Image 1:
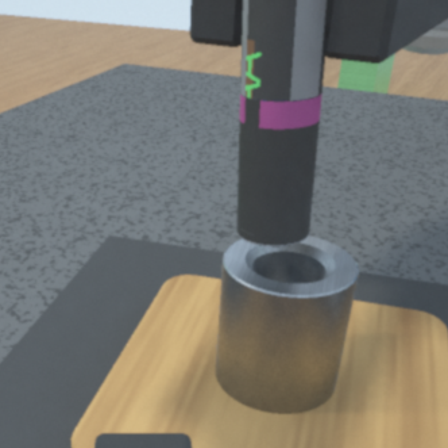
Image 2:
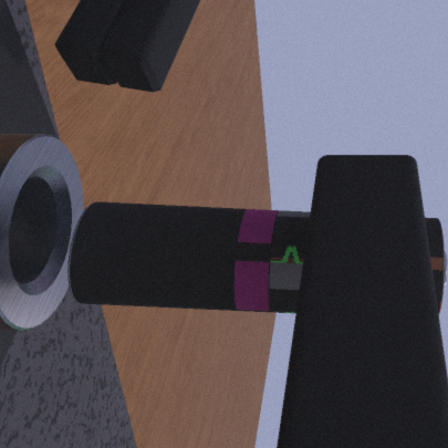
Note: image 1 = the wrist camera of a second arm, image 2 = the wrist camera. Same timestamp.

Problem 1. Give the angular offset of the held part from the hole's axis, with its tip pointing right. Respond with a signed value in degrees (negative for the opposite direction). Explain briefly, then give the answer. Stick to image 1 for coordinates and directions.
Tip at (272, 232)
50 mm back along its center line: (285, 17)
If it were straight, that would be at (296, 18)
The difference has a component of 11.8 px left
At about 4.76 px/mm, that's 11.8 / 4.76 = 2.5 mm
Its tail end leans asin(2.5 / 50) = 3° that way, so its tip points right
So: 3
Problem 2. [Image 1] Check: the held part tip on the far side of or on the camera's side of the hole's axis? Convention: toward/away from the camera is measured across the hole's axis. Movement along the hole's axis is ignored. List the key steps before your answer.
Image 1: tip at (272, 232), hole at (289, 261)
Image 2: tip at (88, 251), hole at (43, 229)
Let g be the gap along the axis, d the offset away from image 1's camera, and s the offset to the right in image 1
s ≈ -5.2 mm
In image 1 it looks 6.8 mm out along the axis: 0.89 g + 0.46 d + 0.01 s = 6.8
In image 2 it looks 4.1 mm across the axis (down is positive): 0.81 d - 0.58 s = 4.1
Solving: g = 7.0 mm, d = 1.3 mm
So: Far side
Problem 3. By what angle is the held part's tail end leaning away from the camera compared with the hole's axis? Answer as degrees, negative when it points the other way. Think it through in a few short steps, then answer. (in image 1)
If it were straight, the held part would be seen about 65° from end-on
It's seen about 66° from end-on
Its tail end leans 66 - 65 = 1° away from the camera, so its tip points towards the camera
So: 1
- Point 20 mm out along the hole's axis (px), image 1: (299, 187)
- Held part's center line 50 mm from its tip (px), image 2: (358, 264)
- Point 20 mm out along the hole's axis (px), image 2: (153, 229)
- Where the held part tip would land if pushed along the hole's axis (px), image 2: (50, 251)
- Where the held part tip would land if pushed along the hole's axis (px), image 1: (269, 256)
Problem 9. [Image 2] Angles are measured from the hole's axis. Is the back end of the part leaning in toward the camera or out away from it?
away
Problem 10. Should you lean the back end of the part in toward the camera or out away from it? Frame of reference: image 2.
toward
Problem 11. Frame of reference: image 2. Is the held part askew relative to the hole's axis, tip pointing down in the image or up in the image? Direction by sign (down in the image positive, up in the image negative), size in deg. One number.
-3
